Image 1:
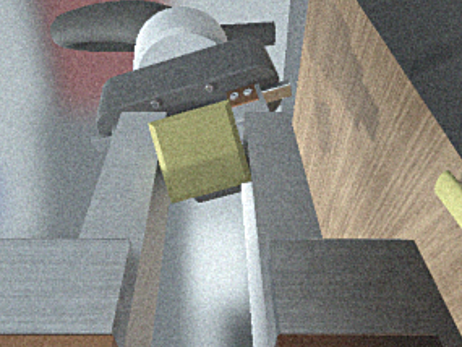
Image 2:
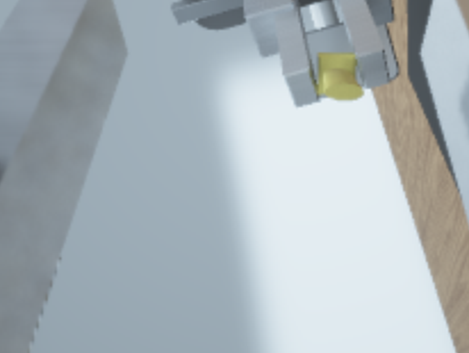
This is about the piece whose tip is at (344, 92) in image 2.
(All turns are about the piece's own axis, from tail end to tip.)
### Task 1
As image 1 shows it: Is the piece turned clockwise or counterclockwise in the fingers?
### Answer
counterclockwise
